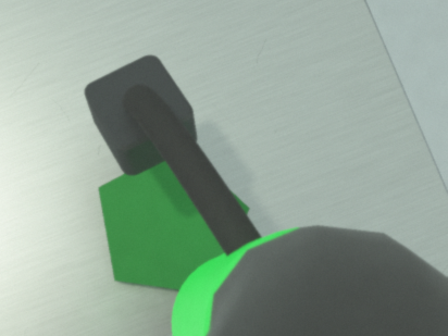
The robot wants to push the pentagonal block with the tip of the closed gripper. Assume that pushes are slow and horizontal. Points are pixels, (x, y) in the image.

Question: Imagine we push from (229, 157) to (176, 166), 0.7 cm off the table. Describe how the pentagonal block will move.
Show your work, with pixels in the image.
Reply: In the image, it goes mostly left.
The center of mass is at (169, 223).
The push's line passes above the center of mass.
Pushing left, above the center of mass, turns it counterclockwise.
Answer: It slides, and turns counterclockwise by about 20° (seen from above).
